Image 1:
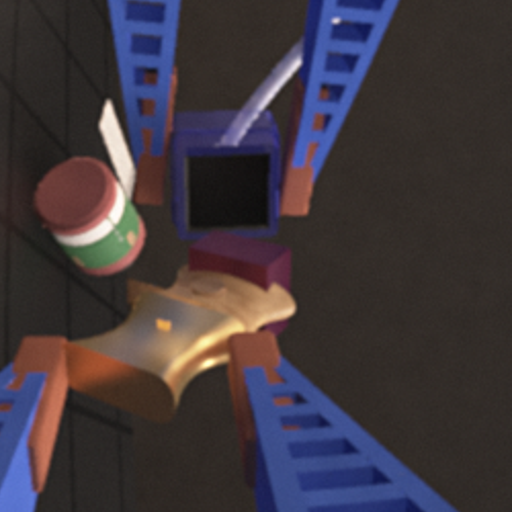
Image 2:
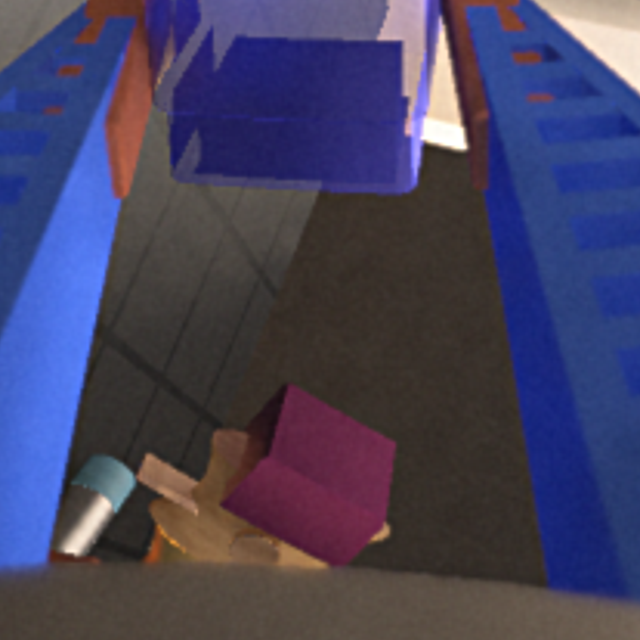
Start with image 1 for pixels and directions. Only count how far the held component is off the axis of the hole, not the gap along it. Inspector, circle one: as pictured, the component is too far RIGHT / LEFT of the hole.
Right

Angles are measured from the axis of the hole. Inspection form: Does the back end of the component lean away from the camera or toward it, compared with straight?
The back end leans 10° toward the camera.

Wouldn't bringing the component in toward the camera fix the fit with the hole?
No

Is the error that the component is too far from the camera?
No

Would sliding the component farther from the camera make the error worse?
No

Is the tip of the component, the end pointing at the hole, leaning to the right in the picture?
Yes

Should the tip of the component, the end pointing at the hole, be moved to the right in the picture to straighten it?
No

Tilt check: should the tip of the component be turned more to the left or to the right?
left
